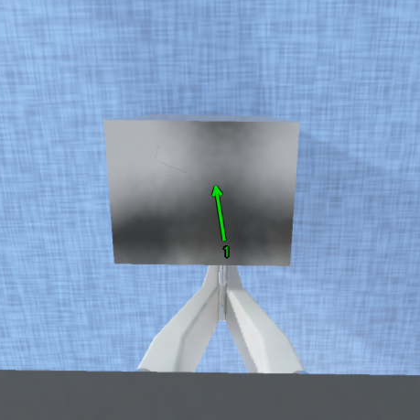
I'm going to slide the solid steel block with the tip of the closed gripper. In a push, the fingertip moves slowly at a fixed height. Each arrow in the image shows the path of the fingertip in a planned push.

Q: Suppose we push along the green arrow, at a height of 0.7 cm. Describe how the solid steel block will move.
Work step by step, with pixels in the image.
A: The push goes from (224, 239) to (216, 187).
In the image, it goes mostly up.
The center of mass is at (207, 175). Projected to the push's height, it's at (210, 163).
The push's line passes through the center of mass.
Pushing up, through the center of mass, slides it with almost no turn.
Answer: It slides along with almost no turn.
